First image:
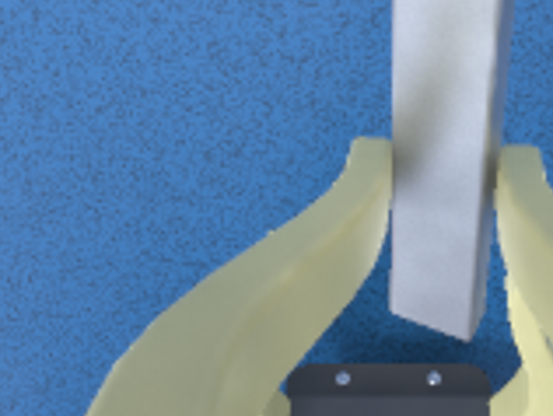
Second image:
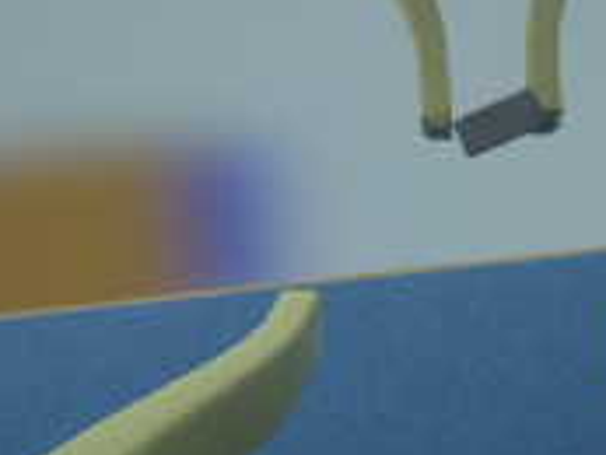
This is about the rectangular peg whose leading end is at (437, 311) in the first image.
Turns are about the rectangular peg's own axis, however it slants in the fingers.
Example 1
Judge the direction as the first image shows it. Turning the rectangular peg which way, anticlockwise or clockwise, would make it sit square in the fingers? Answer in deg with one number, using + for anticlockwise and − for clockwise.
19.7

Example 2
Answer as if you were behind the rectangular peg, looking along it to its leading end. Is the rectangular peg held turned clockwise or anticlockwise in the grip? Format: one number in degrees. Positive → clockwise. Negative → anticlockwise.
19.7

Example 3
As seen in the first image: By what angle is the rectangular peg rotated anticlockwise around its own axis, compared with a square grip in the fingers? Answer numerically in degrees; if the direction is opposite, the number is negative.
-19.7

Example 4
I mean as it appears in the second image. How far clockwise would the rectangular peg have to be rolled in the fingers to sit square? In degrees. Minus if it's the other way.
19.7

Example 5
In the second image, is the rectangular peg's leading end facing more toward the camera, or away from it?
Toward

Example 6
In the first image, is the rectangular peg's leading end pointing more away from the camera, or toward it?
Away
